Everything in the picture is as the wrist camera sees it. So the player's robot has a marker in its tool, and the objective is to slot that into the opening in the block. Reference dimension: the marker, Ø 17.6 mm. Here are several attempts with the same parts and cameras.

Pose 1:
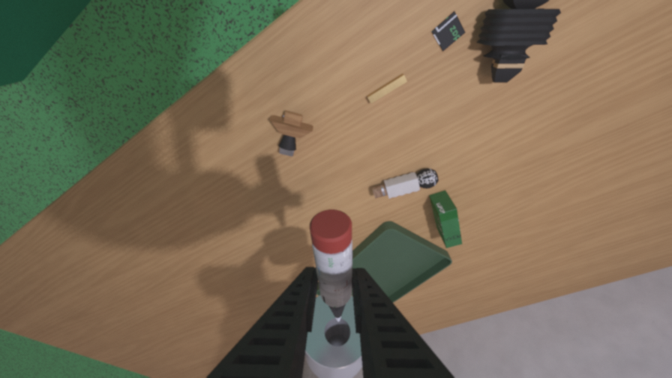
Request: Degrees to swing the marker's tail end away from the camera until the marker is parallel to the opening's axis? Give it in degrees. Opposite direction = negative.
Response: 0

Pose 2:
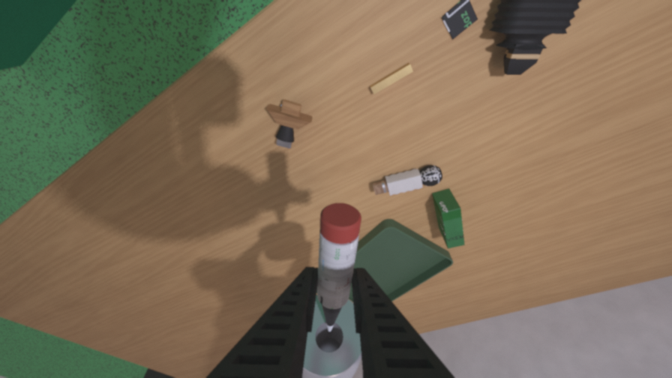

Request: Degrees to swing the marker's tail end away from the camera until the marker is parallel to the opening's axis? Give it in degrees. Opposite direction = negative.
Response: -8

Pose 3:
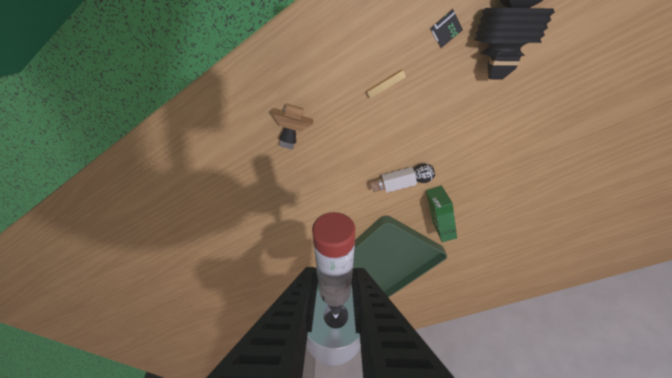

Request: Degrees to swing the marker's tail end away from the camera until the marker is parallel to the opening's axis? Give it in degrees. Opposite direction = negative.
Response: 2

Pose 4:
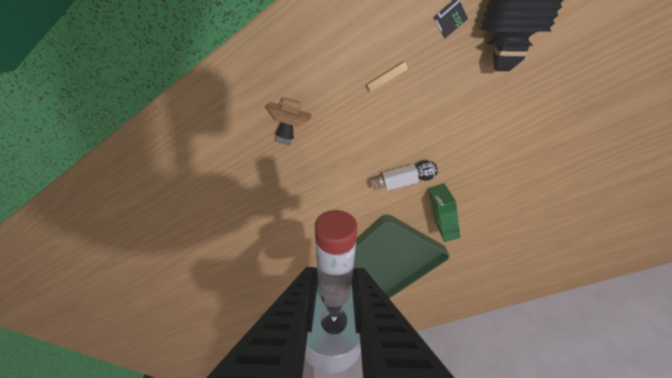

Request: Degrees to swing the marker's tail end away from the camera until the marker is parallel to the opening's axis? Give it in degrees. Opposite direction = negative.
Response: 0

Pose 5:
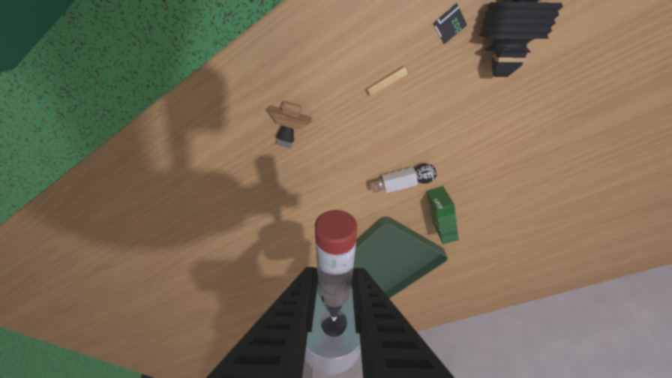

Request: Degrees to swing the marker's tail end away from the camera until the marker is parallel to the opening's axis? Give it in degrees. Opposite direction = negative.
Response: 0

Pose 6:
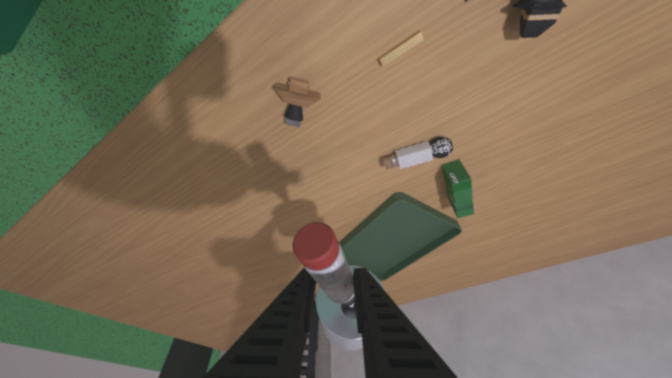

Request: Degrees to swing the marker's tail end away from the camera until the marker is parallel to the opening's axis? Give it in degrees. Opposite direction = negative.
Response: 4

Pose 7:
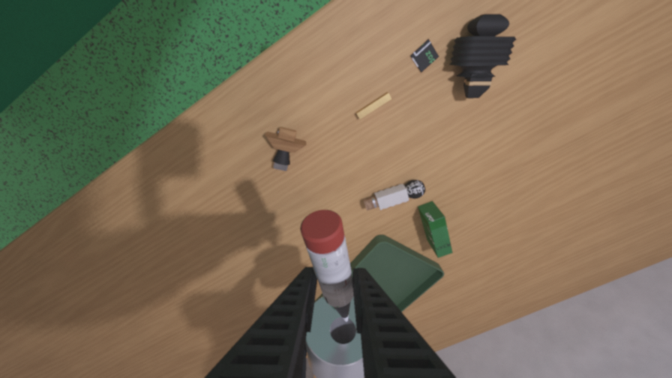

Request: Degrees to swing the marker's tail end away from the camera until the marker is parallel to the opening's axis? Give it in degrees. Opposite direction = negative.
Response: 7

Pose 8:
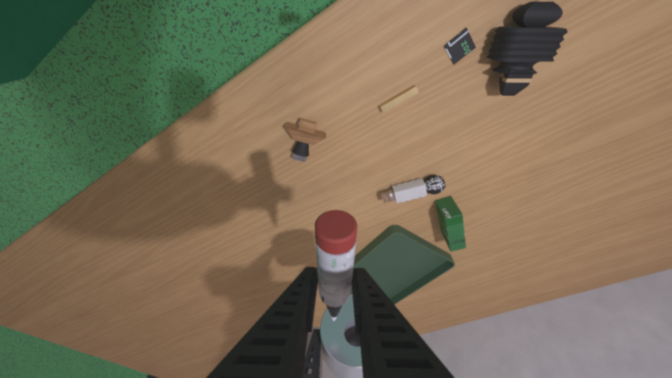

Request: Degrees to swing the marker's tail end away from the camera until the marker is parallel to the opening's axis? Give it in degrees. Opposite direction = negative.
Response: 0
